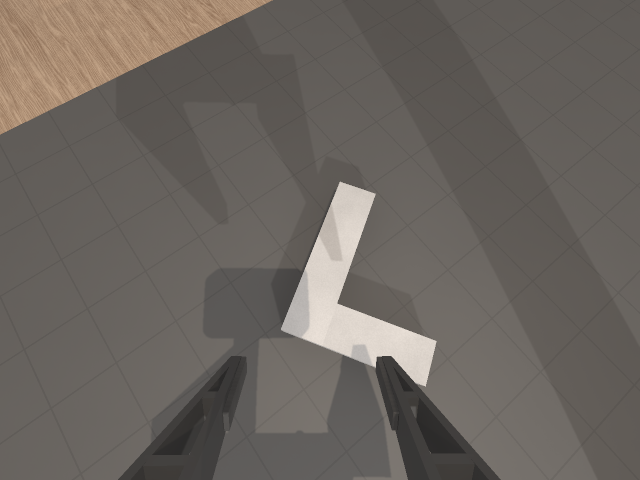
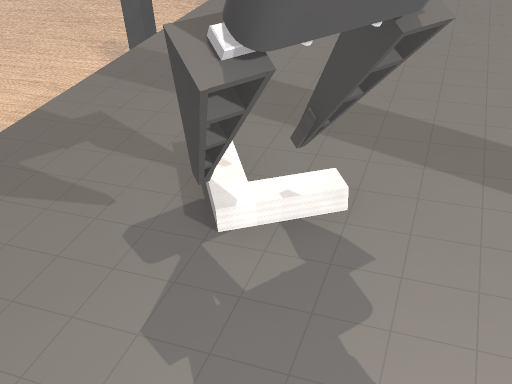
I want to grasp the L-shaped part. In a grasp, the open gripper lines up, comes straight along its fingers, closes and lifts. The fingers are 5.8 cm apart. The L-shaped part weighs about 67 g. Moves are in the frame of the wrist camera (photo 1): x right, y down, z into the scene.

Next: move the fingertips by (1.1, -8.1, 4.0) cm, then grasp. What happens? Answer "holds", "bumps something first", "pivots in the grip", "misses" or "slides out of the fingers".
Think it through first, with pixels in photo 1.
Open fingertips: (281, 195) and (382, 196)
Their height above the table: 4.5 cm
Way in: clear.
Between the pads: nothing. They close 3.0 cm short of it.
Answer: misses

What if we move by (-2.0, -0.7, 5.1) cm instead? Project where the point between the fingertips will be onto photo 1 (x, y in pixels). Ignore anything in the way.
(280, 319)

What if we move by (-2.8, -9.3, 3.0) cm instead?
(262, 172)

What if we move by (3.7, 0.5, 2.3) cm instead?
(384, 357)

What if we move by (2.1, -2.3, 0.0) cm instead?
(357, 313)
